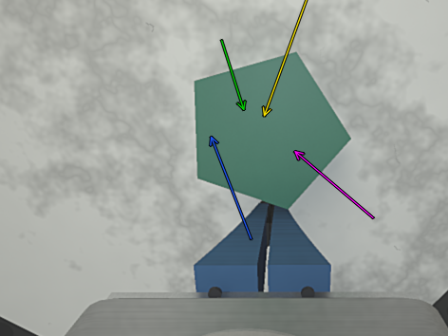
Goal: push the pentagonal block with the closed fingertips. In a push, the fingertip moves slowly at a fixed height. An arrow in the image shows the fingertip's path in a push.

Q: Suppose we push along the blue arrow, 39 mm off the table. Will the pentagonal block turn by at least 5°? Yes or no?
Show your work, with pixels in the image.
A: The push goes from [251, 238] to [211, 137].
In the image, it goes mostly up.
The center of mass is at [268, 123]. Projected to the push's height, it's at [266, 131].
The push's line passes left of the center of mass.
Pushing up, left of the center of mass, turns it clockwise.
Answer: Yes
